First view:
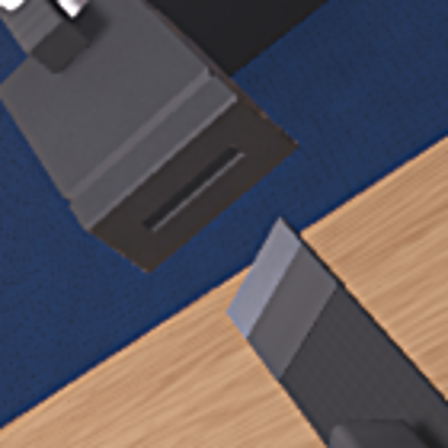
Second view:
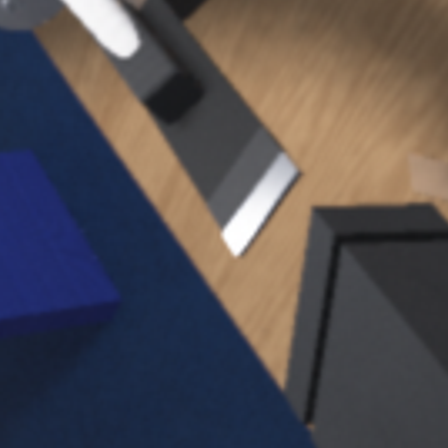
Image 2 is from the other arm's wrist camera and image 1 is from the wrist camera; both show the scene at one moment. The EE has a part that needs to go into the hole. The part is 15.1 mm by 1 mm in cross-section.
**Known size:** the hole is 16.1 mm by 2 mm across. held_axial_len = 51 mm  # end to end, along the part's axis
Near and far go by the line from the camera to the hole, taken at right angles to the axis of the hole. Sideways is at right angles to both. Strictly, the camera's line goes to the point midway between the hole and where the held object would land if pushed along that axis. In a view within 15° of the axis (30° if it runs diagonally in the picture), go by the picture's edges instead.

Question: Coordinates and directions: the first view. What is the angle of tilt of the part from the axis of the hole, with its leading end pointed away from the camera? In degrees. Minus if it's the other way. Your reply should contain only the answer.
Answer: -1
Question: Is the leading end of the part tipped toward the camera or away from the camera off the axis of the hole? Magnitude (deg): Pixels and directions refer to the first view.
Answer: Toward, 1 degree
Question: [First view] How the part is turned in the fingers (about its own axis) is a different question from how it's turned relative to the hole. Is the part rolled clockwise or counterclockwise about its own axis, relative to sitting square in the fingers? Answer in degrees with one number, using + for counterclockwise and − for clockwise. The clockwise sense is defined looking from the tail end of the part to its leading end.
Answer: -17
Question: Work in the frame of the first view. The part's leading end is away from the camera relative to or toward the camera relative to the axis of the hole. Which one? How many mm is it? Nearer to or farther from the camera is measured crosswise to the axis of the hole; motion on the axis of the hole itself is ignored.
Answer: Toward, 2.1 mm
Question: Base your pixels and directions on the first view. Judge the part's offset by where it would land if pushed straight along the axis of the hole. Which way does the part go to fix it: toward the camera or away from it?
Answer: Away from the camera, 2.1 mm.
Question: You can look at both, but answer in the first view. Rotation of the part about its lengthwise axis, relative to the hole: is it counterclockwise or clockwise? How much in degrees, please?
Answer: Counterclockwise, 25 degrees
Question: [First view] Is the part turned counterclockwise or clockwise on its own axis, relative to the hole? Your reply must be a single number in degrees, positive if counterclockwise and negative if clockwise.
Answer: 25
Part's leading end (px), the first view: [255, 266]
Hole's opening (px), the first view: [191, 189]
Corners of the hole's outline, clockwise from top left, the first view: [143, 223], [232, 147], [241, 154], [153, 230]
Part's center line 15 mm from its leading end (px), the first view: [342, 374]
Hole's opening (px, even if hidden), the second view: [352, 298]
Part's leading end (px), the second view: [269, 214]
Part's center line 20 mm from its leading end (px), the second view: [206, 125]
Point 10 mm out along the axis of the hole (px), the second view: [308, 240]
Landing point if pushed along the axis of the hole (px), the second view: [334, 301]
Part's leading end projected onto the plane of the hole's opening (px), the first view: [184, 180]
